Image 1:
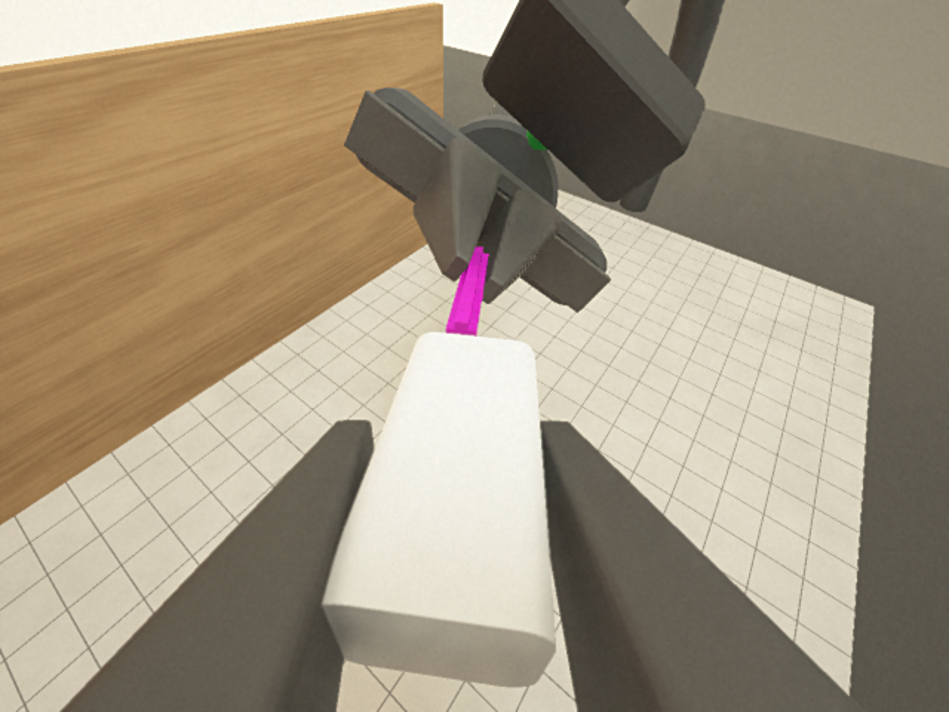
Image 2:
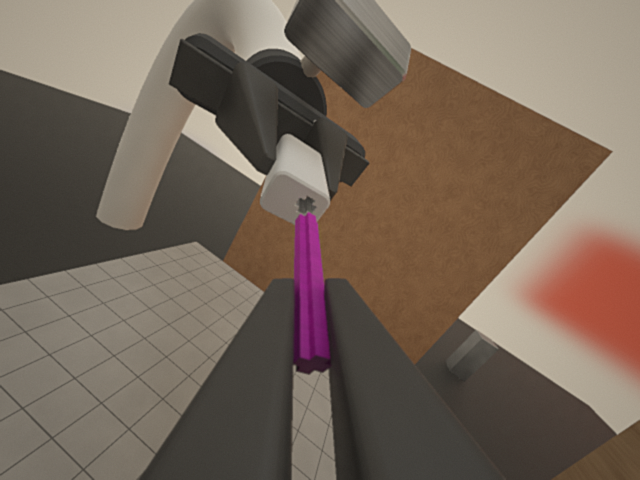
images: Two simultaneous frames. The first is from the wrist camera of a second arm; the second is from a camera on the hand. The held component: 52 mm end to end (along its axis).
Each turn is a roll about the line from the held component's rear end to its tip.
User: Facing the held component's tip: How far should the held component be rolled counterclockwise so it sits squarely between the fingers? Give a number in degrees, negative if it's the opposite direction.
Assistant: -30.7
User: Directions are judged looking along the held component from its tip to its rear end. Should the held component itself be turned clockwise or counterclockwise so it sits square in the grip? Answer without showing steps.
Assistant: Clockwise
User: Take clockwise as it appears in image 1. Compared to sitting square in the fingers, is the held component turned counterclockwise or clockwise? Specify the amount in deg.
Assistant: Counterclockwise, 30.7°
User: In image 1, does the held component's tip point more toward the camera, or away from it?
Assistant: Toward
